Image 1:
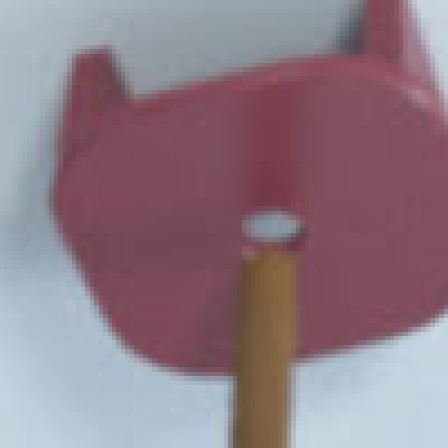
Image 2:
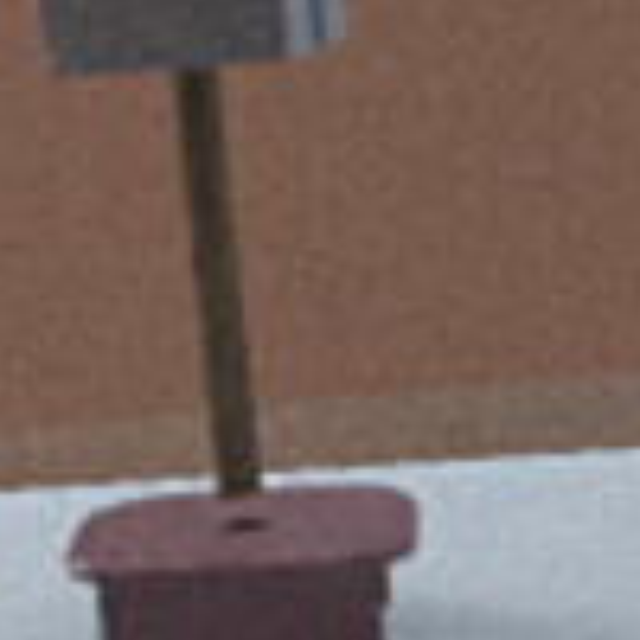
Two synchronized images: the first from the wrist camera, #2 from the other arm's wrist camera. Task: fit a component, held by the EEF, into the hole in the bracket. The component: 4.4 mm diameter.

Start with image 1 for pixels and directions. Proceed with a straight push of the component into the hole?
Yes. It's lined up and straight, so push it straight in.
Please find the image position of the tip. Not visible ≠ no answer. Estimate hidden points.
(268, 270)
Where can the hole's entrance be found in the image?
(271, 236)
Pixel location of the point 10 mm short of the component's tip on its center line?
(262, 390)
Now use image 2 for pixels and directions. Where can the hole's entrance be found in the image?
(244, 525)
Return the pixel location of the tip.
(239, 493)
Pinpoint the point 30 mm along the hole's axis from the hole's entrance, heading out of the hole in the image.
(209, 203)
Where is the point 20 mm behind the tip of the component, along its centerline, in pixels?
(216, 278)
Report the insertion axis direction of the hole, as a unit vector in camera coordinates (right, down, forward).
[0.12, 0.99, 0.10]
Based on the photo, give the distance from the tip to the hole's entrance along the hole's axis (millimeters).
3 mm
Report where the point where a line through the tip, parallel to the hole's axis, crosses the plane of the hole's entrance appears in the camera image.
(243, 525)
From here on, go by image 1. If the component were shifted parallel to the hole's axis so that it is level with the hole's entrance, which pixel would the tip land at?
(269, 236)
